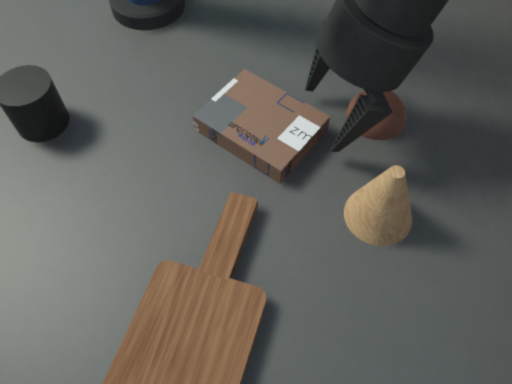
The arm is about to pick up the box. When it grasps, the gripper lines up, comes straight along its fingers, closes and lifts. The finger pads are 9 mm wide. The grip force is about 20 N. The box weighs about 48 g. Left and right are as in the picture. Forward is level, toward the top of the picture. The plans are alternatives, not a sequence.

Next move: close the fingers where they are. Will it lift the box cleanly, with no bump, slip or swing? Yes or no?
No

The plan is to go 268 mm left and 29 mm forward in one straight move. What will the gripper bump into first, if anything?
The box

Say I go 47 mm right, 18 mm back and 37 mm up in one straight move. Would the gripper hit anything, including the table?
No.

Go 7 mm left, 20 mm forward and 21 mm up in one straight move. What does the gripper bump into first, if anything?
Nothing

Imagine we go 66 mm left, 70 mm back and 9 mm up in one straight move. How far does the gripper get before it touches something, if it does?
About 19 mm
